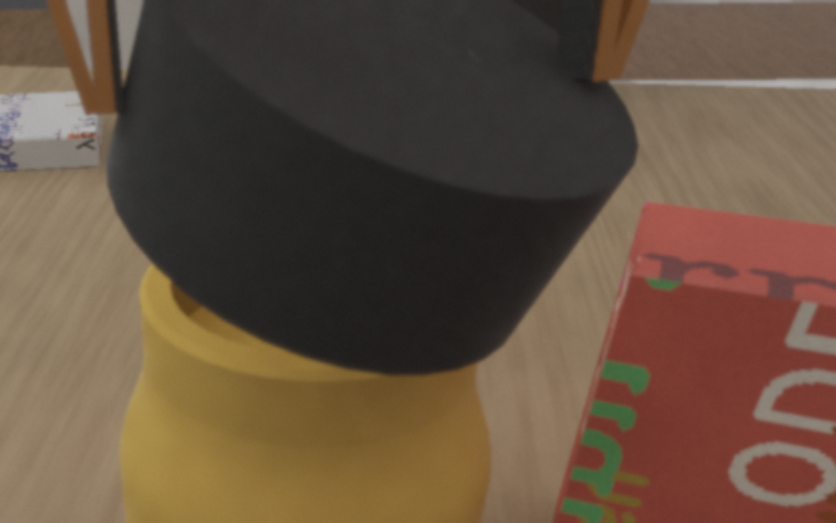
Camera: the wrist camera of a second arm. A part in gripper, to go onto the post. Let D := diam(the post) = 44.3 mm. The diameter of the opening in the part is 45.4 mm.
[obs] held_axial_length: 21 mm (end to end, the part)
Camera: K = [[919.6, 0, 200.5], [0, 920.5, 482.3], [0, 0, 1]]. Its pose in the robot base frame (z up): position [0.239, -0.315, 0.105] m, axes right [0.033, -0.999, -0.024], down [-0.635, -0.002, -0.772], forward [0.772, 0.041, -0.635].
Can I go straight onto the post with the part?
Not yet. Tilt the part's tail end 19° left and 9° away from the camera, pivoting on its leading end. Shift the part 0.7 mm left and 9.2 mm away from the camera. Then slide it straight on.
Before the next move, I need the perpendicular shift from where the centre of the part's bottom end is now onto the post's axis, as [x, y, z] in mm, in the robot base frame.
[9.2, -0.1, 0.0]
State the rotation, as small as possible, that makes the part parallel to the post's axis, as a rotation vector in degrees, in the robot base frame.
[-18, 10, 0]
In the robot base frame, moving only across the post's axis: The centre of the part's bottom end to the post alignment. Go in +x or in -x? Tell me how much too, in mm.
+x, 9.2 mm
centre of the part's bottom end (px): [321, 218]
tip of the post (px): [311, 280]
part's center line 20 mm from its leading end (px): [399, 45]
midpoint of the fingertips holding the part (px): [350, 94]
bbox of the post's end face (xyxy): [146, 213, 482, 369]
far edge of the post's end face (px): [315, 212]
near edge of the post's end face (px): [305, 369]
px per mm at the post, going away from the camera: 3.6
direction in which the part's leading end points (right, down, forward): [-0.28, 0.61, 0.74]
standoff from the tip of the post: 12.3 mm
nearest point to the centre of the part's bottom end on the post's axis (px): [317, 186]
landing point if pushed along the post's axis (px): [315, 316]
